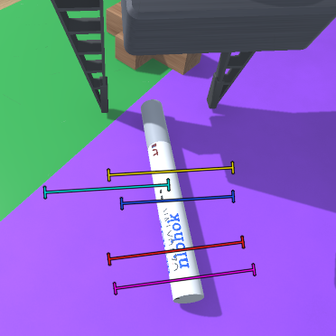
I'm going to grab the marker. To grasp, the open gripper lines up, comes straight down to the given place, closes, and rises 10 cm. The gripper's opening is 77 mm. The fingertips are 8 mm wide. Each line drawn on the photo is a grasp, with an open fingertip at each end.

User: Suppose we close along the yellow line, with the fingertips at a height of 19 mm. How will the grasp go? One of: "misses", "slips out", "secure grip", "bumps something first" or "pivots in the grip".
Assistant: misses
